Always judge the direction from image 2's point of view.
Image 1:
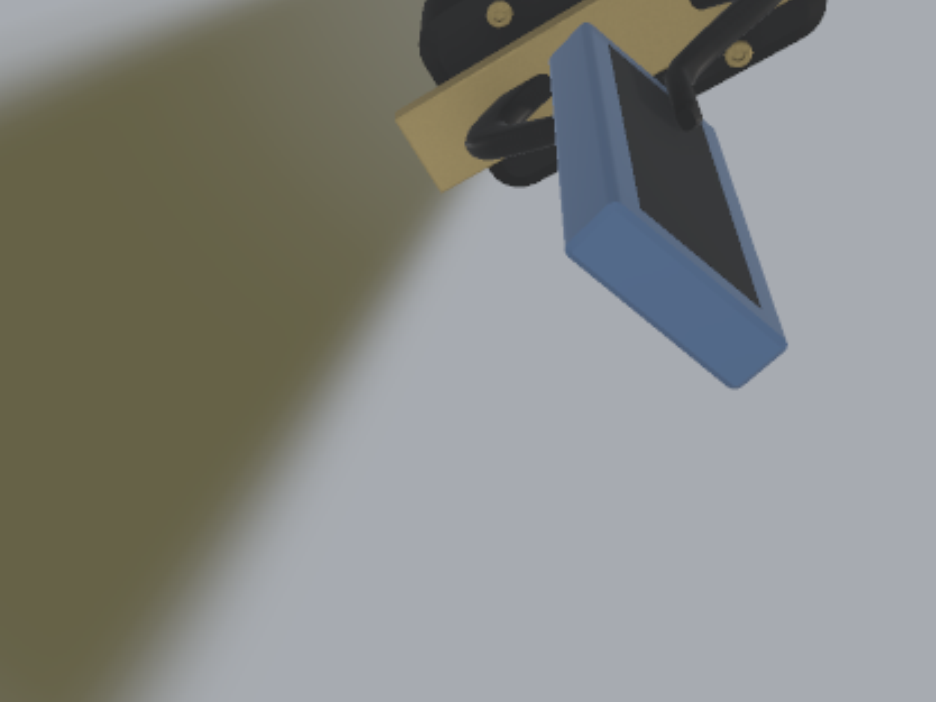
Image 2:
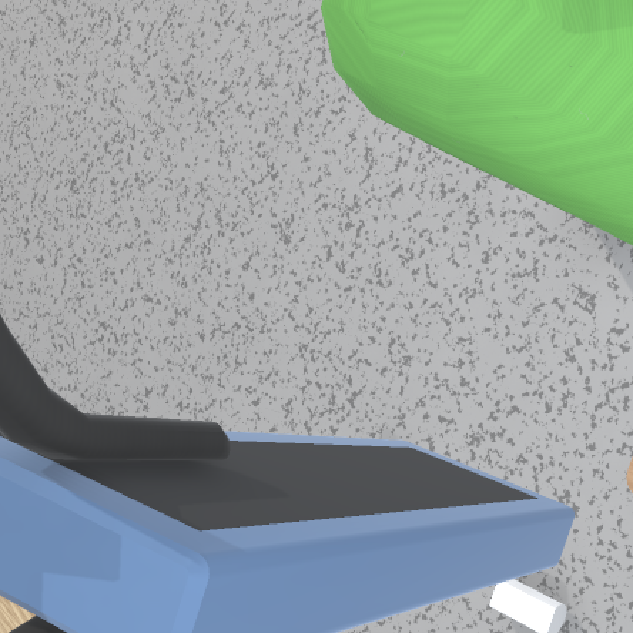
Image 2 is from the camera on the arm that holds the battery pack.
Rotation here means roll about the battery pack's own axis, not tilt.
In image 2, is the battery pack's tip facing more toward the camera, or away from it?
away
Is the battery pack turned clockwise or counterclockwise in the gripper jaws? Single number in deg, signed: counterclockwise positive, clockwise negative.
-18.2
